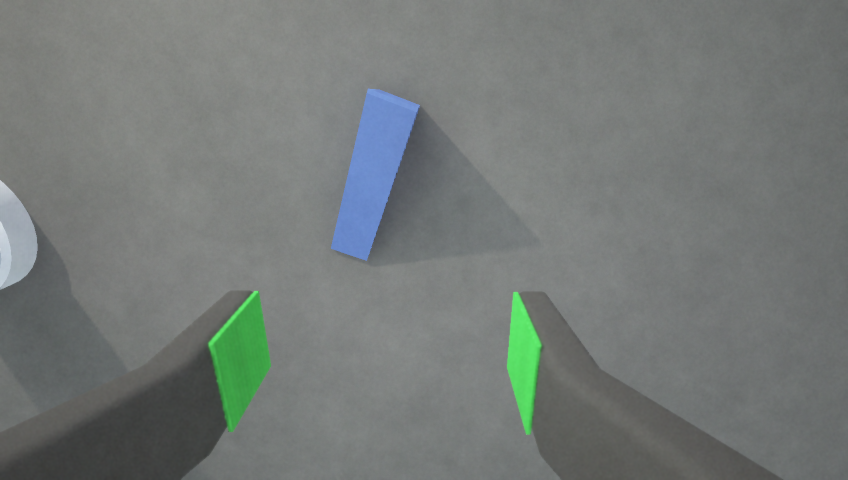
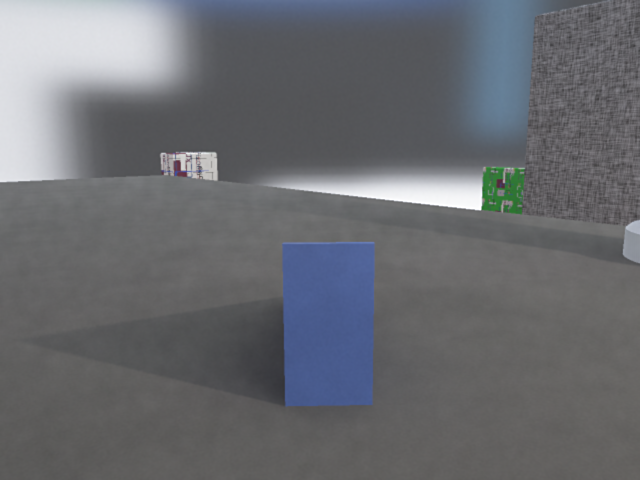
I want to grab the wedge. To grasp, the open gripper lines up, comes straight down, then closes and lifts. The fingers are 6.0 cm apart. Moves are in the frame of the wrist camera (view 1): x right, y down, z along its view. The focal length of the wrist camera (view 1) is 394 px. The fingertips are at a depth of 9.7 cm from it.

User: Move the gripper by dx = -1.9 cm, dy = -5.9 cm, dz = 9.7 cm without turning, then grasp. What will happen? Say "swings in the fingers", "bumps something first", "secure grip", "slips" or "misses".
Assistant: misses

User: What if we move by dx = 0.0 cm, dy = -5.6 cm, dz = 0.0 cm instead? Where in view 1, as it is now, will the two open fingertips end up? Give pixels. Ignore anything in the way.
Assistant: [265, 101] and [509, 101]

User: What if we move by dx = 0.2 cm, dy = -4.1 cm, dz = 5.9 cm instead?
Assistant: [330, 192] and [481, 192]
